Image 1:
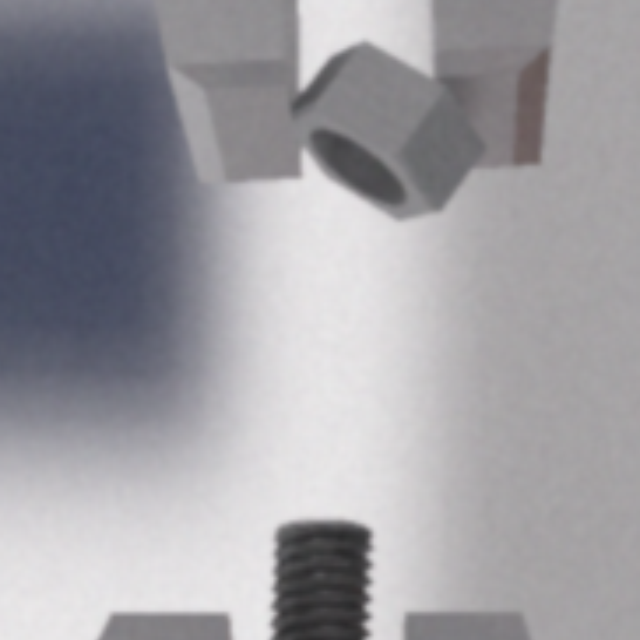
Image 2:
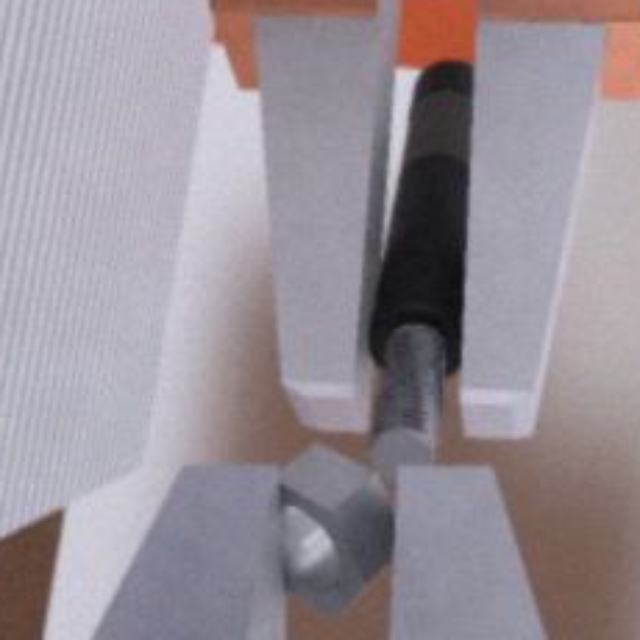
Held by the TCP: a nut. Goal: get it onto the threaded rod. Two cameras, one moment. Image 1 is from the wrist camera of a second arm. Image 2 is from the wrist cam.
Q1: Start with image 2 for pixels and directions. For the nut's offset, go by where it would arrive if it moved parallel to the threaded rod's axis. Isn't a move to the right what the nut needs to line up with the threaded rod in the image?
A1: Yes
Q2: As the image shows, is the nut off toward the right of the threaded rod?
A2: No
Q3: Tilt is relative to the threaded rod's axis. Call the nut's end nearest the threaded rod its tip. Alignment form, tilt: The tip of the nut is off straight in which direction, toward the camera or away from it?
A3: The tip is off straight by 6° toward the camera.
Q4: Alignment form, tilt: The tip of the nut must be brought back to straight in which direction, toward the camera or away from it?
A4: The tip must be brought back 6° away from the camera.
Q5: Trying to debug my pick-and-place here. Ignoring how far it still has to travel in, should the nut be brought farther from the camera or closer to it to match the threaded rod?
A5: Farther
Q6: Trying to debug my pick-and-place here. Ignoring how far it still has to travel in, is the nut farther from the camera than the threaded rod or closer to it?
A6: Closer
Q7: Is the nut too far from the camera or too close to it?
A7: Too close to the camera, by 10 mm.
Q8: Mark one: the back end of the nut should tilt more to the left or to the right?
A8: right
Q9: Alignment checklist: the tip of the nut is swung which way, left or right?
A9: right
